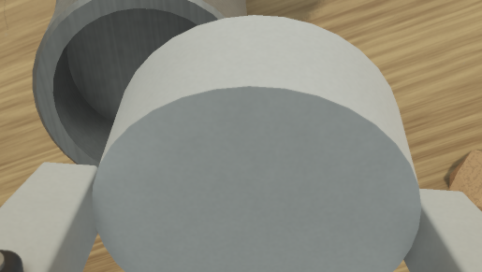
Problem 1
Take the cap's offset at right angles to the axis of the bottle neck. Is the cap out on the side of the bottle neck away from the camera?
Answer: Yes

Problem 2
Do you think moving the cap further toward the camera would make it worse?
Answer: No

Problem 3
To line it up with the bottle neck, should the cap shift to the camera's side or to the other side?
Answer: the camera's side

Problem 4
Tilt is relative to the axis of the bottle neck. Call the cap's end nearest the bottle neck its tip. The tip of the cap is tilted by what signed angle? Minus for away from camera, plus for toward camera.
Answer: +6°

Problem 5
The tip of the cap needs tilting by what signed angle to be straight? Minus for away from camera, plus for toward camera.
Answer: -6°

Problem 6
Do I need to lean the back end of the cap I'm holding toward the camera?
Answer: Yes.

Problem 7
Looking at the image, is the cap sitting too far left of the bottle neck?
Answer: No

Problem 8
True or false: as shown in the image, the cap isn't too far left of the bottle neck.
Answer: True

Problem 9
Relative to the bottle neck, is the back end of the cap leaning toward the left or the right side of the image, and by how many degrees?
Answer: Toward the left side, 8 degrees

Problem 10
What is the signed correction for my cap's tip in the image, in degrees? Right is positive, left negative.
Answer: -8°

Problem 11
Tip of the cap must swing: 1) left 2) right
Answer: 1
